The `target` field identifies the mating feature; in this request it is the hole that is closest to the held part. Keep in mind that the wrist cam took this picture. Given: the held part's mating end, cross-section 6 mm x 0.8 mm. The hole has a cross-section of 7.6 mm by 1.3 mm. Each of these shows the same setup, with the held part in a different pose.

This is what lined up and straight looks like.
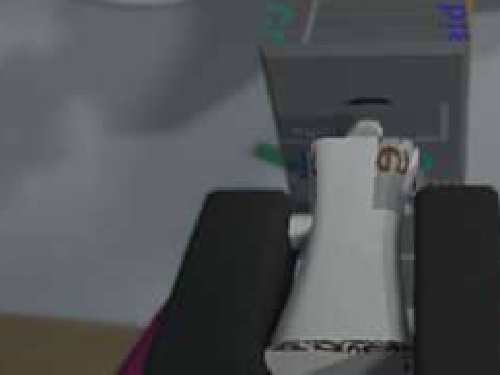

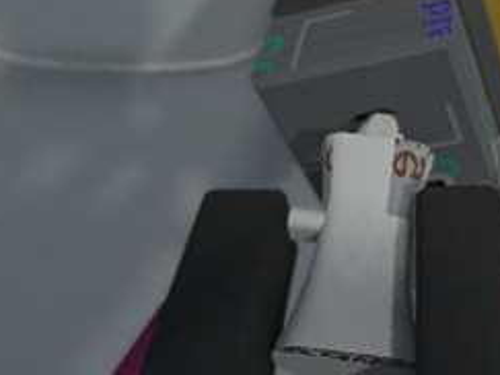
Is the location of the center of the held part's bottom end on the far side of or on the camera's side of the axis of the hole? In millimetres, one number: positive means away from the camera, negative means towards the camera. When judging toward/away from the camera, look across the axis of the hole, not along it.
-2.0

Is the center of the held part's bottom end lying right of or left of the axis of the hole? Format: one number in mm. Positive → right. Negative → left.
1.5

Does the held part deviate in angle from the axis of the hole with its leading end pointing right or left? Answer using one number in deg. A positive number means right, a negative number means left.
3

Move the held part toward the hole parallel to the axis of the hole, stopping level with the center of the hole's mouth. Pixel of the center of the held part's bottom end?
[383, 105]

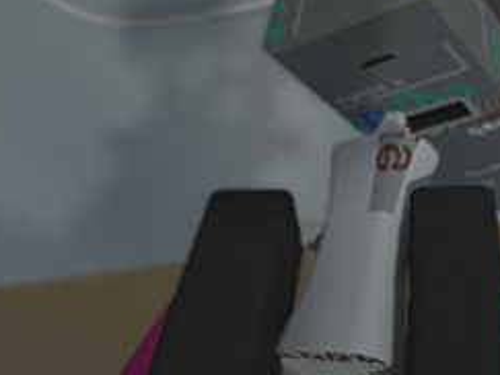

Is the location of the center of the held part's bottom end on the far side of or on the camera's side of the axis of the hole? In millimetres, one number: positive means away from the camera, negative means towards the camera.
-1.5

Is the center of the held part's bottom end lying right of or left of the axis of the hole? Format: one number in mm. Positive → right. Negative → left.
2.6

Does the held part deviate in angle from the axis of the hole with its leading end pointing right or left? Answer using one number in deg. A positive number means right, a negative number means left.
9

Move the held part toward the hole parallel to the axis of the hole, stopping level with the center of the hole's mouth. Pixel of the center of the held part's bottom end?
[395, 55]
